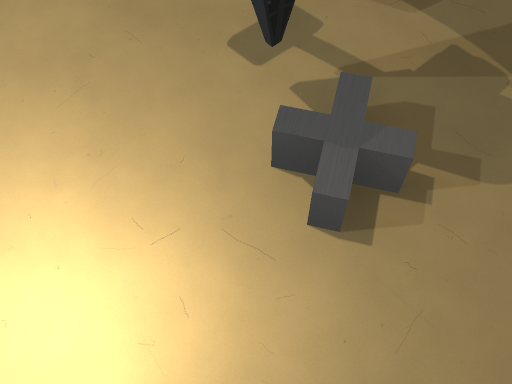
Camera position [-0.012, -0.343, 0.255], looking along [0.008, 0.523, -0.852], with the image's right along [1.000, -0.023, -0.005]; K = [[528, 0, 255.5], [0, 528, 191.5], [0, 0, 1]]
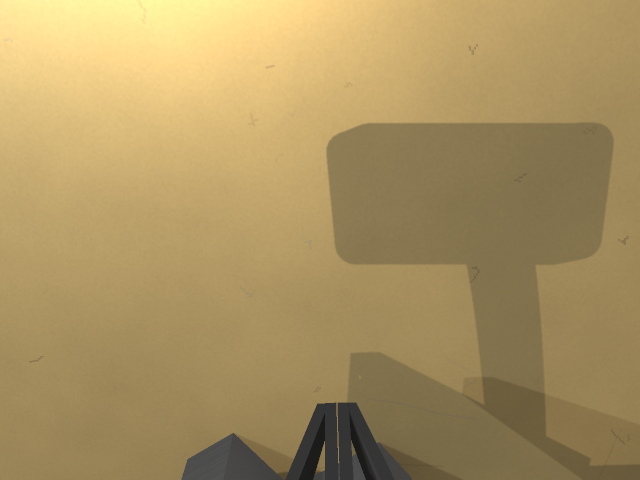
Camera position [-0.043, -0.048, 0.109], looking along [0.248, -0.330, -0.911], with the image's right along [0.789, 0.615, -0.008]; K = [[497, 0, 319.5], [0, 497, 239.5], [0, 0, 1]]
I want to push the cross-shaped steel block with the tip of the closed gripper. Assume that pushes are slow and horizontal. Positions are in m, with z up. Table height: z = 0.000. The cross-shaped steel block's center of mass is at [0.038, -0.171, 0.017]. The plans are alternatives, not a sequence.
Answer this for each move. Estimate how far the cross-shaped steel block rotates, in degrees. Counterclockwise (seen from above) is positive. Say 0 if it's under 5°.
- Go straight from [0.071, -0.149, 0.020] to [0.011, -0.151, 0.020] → 58
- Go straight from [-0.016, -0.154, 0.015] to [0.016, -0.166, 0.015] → 0
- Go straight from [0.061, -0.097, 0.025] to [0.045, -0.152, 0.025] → 0
